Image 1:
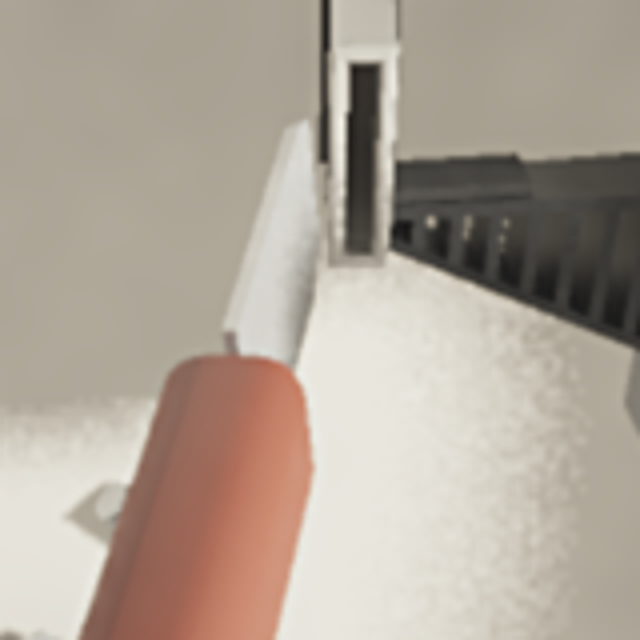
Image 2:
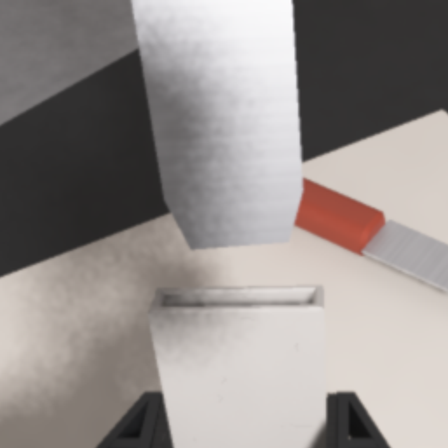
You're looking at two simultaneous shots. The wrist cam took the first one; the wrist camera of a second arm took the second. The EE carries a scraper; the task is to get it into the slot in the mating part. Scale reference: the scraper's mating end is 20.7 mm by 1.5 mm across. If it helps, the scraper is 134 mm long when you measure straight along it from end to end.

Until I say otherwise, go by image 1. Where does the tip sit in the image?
[311, 184]
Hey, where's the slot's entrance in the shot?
[360, 164]
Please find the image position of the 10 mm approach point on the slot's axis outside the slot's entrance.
[361, 204]
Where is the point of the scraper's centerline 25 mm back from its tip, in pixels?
[278, 297]
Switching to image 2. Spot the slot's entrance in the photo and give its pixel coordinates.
[237, 297]
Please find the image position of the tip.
[240, 245]
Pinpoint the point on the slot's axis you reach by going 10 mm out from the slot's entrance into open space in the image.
[231, 237]
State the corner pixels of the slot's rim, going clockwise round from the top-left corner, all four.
[164, 291], [313, 289], [313, 302], [159, 305]
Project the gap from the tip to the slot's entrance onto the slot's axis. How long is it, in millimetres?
6 mm
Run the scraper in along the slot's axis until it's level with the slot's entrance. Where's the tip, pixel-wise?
[243, 278]
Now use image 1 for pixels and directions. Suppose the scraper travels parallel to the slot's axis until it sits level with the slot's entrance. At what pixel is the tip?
[311, 161]
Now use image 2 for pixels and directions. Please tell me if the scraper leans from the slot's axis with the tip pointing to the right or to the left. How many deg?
1 degree right
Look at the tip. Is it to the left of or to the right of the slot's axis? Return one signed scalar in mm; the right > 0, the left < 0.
+1
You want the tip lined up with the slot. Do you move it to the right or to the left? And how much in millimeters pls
1 mm left
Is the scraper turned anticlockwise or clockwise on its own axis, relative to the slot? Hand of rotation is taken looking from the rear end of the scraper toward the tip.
Anticlockwise
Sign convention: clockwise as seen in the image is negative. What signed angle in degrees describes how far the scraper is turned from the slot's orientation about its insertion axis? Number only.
6
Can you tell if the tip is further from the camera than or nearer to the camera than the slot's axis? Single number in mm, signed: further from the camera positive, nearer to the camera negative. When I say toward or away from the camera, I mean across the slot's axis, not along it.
+6
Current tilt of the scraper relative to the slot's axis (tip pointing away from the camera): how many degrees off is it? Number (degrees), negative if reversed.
-8
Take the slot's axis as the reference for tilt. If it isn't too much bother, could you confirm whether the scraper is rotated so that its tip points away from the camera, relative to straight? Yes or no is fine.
No
